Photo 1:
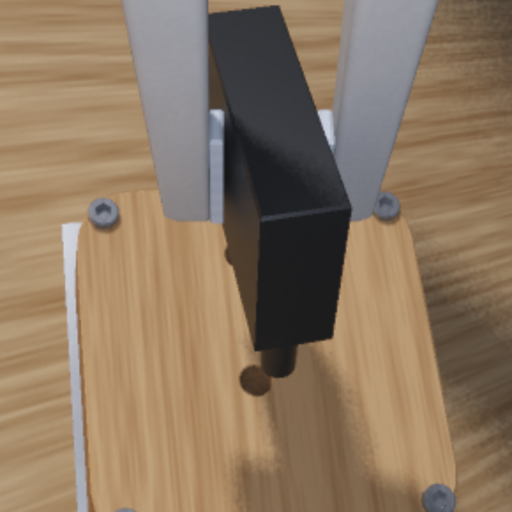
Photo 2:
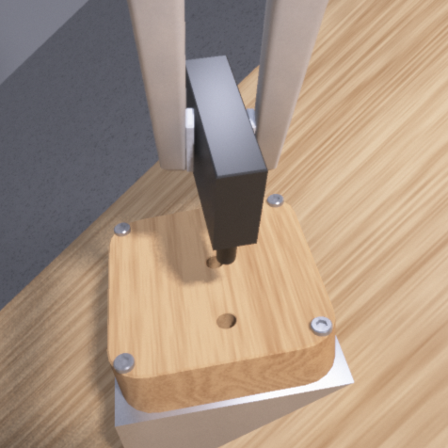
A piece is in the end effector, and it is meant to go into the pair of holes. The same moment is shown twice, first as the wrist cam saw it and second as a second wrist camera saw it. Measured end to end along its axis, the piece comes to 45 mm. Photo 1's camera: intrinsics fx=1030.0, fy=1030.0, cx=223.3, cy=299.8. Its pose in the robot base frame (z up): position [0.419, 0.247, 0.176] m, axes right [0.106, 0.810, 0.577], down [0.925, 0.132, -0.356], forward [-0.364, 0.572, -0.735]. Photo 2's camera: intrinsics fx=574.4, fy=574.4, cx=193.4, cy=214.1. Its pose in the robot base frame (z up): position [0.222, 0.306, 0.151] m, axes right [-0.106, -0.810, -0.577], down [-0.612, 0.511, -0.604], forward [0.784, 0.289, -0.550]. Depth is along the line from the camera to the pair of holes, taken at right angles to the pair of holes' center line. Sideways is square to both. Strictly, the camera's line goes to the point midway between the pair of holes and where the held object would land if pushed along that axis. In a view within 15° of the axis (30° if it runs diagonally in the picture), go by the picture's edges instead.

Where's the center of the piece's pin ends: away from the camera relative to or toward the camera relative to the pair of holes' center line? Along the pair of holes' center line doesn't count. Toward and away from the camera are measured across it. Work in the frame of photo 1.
toward
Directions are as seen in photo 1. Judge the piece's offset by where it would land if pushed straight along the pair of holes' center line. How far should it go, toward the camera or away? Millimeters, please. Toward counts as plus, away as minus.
-7 mm
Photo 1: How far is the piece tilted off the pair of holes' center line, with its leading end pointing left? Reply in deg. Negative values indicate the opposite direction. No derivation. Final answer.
-14
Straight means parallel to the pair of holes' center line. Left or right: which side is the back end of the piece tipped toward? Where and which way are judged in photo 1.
Left
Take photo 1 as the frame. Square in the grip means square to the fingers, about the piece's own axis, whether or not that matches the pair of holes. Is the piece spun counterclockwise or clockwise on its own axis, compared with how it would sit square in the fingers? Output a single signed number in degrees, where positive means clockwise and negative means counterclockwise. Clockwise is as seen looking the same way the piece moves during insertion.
-11
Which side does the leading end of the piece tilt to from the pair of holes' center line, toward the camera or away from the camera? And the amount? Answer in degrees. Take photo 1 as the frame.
toward, 10 degrees
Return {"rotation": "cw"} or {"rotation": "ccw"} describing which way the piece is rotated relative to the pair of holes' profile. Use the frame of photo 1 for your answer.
{"rotation": "ccw"}
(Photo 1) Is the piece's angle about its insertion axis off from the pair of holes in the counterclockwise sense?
Yes.
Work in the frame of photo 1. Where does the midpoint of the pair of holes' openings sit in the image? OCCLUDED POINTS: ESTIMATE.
[248, 315]
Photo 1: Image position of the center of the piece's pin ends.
[260, 301]
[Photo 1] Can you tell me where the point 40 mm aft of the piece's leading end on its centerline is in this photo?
[269, 130]
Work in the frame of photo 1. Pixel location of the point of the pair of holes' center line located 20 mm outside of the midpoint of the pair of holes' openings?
[267, 274]
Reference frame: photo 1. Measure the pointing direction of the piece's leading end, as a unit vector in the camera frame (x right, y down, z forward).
[0.00, 0.60, 0.80]
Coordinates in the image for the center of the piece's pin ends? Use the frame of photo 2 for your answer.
[216, 221]
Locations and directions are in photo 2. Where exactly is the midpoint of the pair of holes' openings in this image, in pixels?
[220, 289]
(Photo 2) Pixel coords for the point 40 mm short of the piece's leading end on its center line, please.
[221, 126]
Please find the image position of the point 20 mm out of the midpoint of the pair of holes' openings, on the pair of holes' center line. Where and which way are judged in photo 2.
[211, 243]
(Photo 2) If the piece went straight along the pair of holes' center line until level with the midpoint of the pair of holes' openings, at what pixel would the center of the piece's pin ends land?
[225, 274]
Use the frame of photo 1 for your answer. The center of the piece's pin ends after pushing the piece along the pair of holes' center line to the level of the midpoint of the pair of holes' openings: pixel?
[238, 346]
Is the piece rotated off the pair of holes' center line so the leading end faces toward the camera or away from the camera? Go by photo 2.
away
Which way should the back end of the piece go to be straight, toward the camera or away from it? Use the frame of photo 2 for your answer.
Away from the camera, by 15°.
